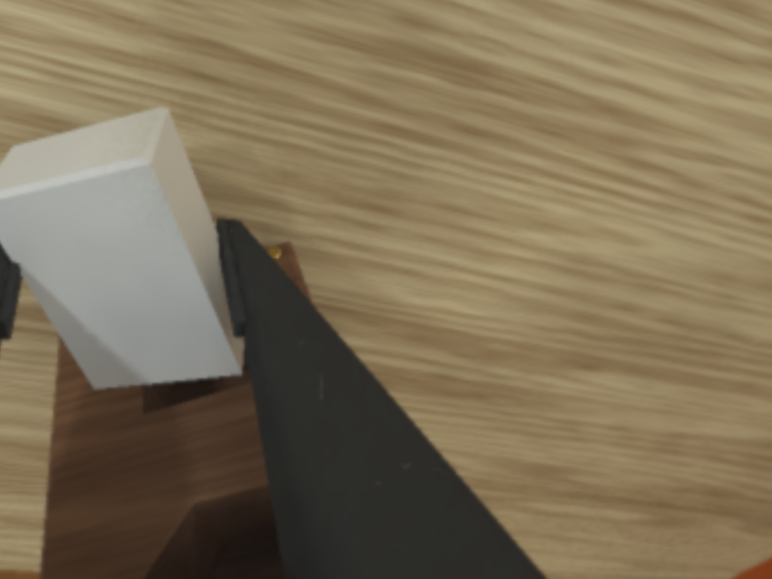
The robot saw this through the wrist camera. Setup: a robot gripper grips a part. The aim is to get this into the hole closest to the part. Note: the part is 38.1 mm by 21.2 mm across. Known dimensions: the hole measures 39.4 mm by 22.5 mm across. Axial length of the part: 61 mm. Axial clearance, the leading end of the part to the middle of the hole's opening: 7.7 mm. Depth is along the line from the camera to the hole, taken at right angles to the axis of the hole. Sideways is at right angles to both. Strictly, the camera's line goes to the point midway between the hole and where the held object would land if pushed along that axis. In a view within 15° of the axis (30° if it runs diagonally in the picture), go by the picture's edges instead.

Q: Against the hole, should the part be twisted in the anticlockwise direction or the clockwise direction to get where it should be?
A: anticlockwise
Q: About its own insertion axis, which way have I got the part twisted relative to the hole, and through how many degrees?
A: Clockwise, through 12 degrees.
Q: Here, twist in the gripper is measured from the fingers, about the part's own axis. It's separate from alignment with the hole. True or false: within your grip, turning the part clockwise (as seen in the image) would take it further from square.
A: True
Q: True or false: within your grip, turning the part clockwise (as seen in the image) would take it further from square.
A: True
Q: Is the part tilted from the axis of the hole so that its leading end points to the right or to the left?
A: Left
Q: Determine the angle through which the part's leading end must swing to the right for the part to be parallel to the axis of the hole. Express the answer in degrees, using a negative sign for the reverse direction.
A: 3
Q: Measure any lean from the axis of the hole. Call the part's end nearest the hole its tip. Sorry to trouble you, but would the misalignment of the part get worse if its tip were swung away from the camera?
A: No
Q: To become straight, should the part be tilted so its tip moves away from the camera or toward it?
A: It should be tilted so its tip moves away from the camera.
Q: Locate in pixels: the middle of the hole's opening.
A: (211, 356)
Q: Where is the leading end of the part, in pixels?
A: (172, 351)
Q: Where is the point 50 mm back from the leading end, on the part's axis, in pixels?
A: (93, 195)
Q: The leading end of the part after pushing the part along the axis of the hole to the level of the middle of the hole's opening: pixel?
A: (183, 368)
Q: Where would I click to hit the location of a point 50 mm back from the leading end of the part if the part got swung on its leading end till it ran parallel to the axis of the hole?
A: (85, 210)
